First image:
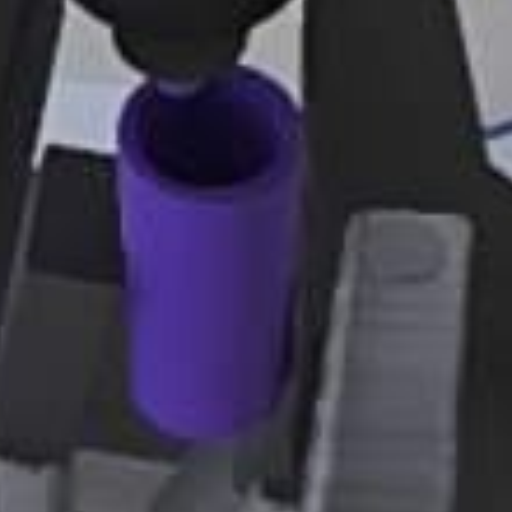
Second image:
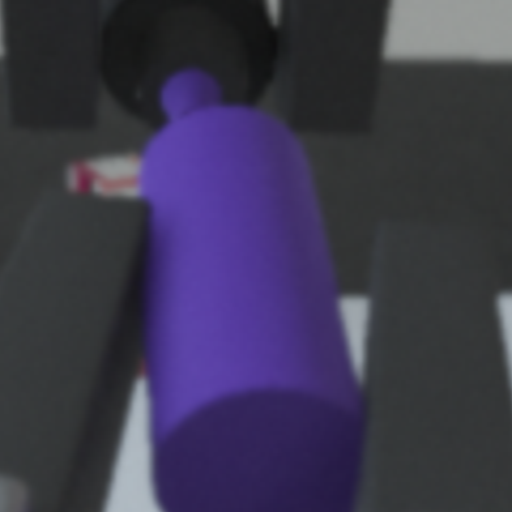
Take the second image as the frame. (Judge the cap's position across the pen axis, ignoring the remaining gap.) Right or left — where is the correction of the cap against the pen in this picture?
Left
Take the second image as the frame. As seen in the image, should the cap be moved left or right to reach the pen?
Left
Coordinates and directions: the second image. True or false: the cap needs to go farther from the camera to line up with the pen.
False
